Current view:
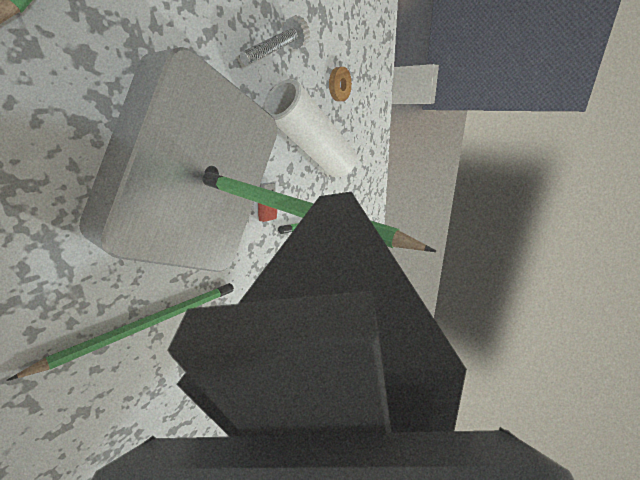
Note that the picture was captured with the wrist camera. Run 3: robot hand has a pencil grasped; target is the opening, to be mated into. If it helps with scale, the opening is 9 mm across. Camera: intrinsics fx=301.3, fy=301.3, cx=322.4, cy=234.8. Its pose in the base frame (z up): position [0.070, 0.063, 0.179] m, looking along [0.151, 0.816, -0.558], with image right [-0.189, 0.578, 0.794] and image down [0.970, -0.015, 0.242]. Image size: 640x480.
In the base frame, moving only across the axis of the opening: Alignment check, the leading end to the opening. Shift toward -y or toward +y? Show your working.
Move toward the bottom of the picture ≈ -2.9 mm, along [1.00, -0.05, 0.00]
Move further from the camera ≈ 3.8 mm, along [0.05, 1.00, 0.00]
y: -2.9 × -0.05 + 3.8 × 1.0 = 3.9 mm
So: +y

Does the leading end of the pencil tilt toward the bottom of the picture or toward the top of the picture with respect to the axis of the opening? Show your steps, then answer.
Leading end at (207, 178)
50 mm back along its center line: (275, 200)
If it were straight, that would be at (272, 193)
The difference has a component of 5.6 px toward the bottom of the picture
At about 2.24 px/mm, that's 5.6 / 2.24 = 2.5 mm
Its rear end leans asin(2.5 / 50) = 3° that way, so its leading end points toward the top of the picture
So: up

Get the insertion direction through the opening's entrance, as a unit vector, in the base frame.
[0.00, 0.00, -1.00]

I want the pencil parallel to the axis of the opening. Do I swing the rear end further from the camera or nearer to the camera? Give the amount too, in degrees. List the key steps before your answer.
Leading end at (207, 178)
50 mm back along its center line: (275, 200)
If it were straight, that would be at (272, 193)
The difference has a component of 4.2 px further from the camera
At about 1.59 px/mm, that's 4.2 / 1.59 = 2.6 mm
Its rear end leans asin(2.6 / 50) = 3° that way, so its leading end points nearer to the camera
So: nearer, 3 deg

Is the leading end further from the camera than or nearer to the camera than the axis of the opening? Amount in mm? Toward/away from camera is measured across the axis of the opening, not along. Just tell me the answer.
nearer, 3.8 mm

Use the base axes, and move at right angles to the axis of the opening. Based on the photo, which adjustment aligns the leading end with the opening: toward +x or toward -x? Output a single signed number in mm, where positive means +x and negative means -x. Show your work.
Move toward the bottom of the picture ≈ -2.9 mm, along [1.00, -0.05, 0.00]
Move further from the camera ≈ 3.8 mm, along [0.05, 1.00, 0.00]
x: -2.9 × 1.0 + 3.8 × 0.05 = -2.7 mm
So: -2.7

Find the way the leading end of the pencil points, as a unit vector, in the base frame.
[-0.05, -0.05, -1.00]

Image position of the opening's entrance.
(211, 173)

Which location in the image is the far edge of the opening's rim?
(218, 175)

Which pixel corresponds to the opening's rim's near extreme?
(204, 172)

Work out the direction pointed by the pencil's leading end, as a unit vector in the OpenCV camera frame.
[-0.81, -0.29, 0.51]

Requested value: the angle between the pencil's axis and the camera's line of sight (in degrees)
37 deg

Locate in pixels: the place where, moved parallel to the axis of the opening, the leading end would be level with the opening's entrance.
(204, 177)
